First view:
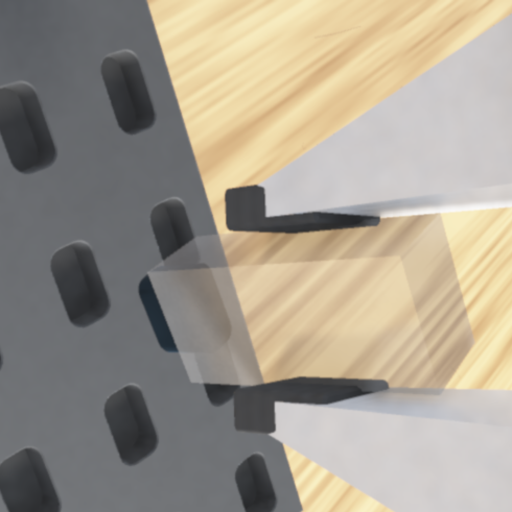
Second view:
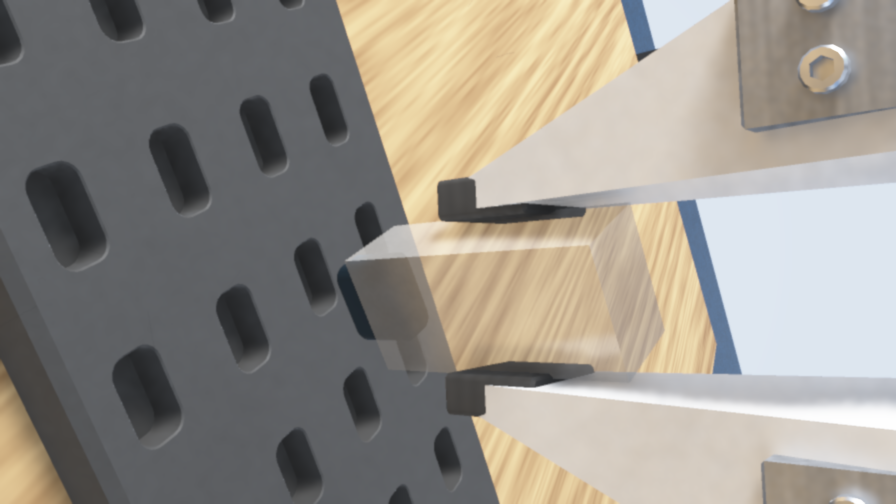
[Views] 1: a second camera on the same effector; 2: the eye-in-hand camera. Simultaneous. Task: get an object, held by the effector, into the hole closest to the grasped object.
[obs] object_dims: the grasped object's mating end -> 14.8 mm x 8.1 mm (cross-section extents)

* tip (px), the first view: [162, 309]
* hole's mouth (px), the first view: [81, 284]
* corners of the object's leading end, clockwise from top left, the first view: [134, 284], [162, 263], [189, 332], [163, 355]
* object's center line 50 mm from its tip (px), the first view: [424, 302]
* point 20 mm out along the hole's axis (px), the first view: [137, 289]
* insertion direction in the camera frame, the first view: [-0.66, -0.02, 0.75]
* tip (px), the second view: [361, 297]
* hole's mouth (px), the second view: [244, 328]
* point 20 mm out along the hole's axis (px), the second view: [325, 319]
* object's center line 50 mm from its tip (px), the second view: [614, 291]
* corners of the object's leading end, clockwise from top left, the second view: [333, 272], [361, 252], [387, 320], [361, 342]
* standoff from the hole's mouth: 28 mm
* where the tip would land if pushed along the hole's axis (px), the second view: [244, 312]
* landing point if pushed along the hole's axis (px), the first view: [80, 299]
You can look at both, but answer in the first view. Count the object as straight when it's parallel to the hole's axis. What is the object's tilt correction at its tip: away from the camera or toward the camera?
The tip needs 9° away from the camera.
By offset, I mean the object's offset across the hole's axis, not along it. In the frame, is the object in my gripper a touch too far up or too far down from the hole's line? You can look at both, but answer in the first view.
down
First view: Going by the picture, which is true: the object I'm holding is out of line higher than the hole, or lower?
lower
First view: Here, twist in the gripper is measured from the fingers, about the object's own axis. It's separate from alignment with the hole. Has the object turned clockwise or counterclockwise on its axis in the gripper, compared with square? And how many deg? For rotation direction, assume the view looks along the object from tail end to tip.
counterclockwise, 26°
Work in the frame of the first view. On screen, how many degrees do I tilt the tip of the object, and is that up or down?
6°, up
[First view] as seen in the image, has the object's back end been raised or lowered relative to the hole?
it's been raised.
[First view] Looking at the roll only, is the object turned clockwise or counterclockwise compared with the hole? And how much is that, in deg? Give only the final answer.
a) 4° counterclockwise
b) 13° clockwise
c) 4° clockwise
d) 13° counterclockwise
a
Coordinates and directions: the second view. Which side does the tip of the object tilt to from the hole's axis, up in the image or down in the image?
up
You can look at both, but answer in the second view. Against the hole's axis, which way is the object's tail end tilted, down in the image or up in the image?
down
